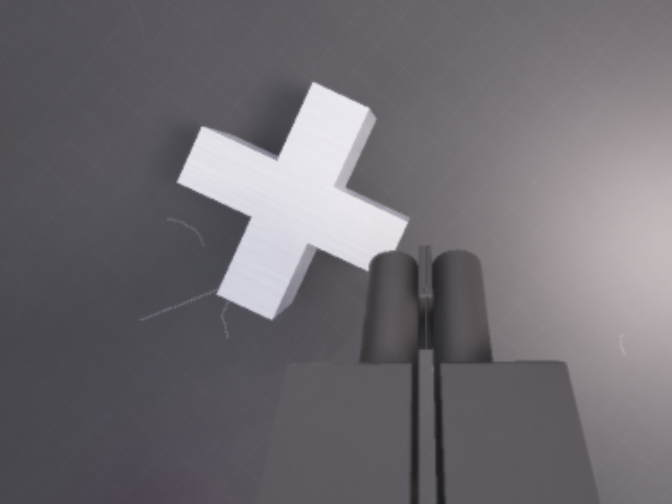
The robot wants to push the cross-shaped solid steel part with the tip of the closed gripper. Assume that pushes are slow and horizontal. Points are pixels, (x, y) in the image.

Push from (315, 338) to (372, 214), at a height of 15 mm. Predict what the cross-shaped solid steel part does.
It slides, and turns counterclockwise by about 25° (seen from above).

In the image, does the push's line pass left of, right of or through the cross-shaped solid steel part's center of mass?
Right of it

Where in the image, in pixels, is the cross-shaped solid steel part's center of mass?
(301, 201)

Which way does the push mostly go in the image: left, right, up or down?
up
